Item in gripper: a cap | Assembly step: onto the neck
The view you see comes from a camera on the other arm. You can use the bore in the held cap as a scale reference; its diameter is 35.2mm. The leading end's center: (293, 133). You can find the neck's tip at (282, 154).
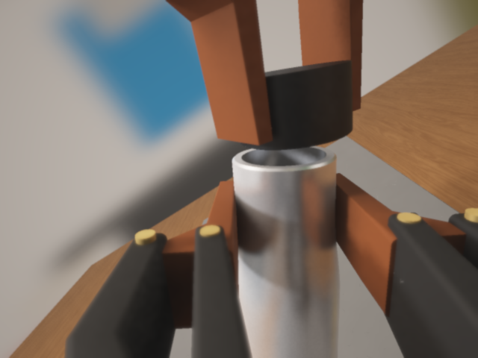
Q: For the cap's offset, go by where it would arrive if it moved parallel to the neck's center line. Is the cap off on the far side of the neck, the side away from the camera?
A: Yes
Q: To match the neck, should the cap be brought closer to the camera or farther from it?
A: Closer
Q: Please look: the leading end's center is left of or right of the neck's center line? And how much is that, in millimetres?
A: Right, 3.8 mm
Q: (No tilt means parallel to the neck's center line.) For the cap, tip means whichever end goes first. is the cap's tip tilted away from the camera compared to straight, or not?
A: yes
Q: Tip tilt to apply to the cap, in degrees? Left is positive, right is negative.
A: +4.1°
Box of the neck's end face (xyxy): [234, 144, 334, 168]
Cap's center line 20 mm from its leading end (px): (288, 73)
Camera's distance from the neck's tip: 10.2 cm
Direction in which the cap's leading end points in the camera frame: [0.16, 0.92, 0.35]
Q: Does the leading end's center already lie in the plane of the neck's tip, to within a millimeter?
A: No
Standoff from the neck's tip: 5.7 mm
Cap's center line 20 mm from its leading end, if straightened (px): (292, 73)
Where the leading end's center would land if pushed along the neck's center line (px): (293, 149)
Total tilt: 5.4°
